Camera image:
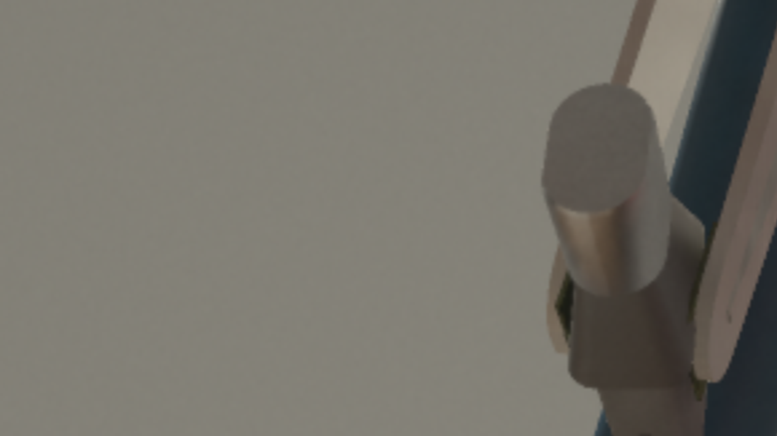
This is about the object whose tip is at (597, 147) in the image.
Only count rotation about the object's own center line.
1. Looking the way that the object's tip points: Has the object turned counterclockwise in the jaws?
No

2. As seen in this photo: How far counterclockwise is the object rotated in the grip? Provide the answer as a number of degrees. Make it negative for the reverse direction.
11

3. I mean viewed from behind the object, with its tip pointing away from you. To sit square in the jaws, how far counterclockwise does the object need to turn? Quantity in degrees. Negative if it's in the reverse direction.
11

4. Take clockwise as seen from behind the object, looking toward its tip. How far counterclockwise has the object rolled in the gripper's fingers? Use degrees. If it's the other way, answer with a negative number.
-11

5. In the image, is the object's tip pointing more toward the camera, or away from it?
Toward
